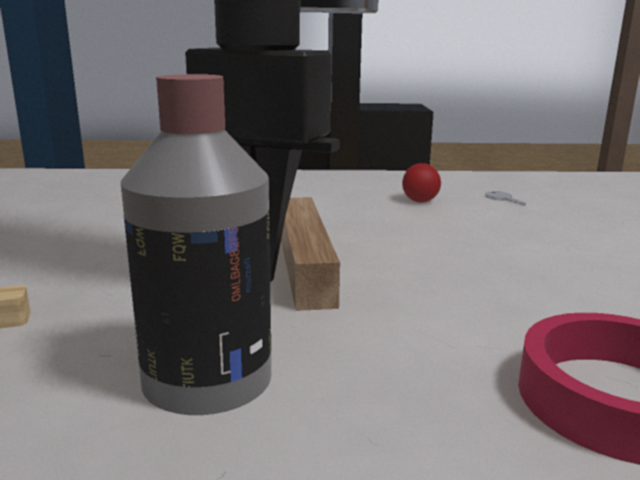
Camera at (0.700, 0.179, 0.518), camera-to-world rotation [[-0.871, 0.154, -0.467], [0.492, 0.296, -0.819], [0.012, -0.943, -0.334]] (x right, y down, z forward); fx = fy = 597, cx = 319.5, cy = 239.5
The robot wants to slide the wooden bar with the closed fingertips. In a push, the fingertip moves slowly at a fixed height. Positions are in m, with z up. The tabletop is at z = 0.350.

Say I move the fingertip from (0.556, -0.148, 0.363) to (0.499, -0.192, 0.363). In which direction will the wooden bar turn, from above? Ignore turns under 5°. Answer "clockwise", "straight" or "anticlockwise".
anticlockwise
